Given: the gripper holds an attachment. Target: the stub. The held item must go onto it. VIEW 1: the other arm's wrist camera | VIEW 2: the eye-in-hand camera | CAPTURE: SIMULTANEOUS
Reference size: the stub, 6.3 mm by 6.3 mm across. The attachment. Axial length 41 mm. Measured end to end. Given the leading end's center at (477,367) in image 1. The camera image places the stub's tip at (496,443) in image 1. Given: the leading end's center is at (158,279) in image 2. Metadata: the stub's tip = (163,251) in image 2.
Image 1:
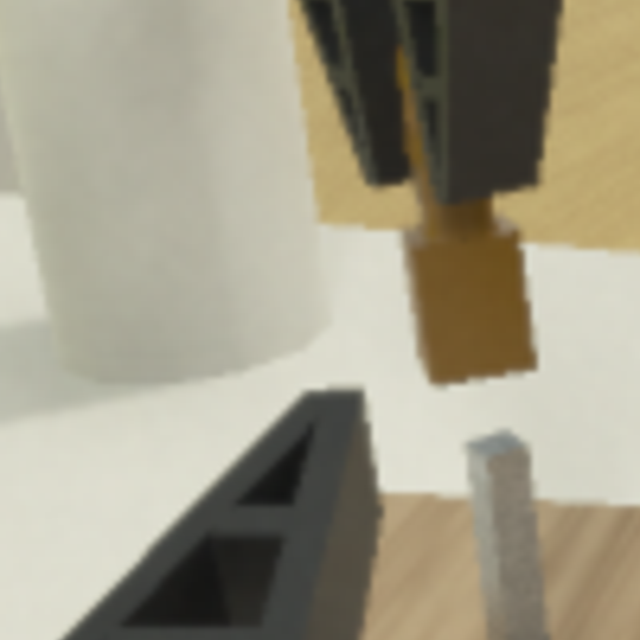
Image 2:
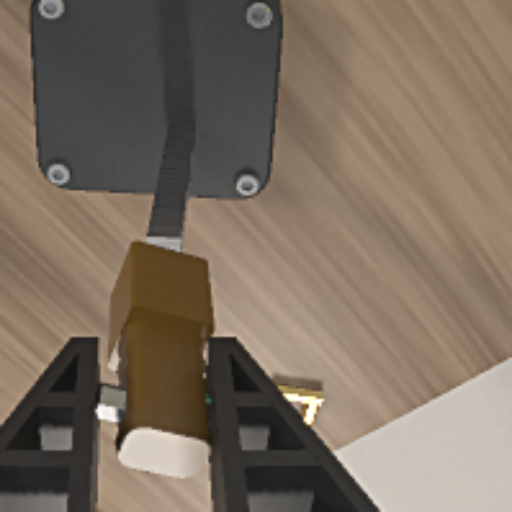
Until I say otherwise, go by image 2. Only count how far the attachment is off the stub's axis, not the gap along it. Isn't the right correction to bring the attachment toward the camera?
No
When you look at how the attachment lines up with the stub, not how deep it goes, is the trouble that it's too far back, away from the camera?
No
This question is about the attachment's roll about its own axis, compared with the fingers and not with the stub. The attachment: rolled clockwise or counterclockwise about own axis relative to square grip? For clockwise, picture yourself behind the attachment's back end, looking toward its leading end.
clockwise
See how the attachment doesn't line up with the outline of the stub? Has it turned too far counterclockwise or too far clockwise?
clockwise
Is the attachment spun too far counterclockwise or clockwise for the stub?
Clockwise
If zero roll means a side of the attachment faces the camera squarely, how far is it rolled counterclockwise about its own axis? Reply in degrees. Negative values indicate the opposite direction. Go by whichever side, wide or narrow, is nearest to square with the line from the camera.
-20
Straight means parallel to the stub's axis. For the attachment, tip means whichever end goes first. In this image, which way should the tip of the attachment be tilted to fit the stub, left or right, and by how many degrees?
Right, 7 degrees
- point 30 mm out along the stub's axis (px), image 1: (471,224)
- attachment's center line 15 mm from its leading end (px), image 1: (461,253)
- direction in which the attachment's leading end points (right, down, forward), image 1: [0.10, 0.96, 0.28]
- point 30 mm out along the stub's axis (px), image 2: (146,354)
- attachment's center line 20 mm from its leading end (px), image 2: (161,355)
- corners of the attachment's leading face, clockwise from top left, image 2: (132,237), (209,258), (182,318), (108,300)
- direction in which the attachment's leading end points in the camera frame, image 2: [0.00, -0.64, 0.77]
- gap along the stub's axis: 11.1 mm
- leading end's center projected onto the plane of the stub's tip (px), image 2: (164,245)
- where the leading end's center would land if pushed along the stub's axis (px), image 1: (486,446)
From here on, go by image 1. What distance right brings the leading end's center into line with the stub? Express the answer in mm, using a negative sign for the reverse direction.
1.3
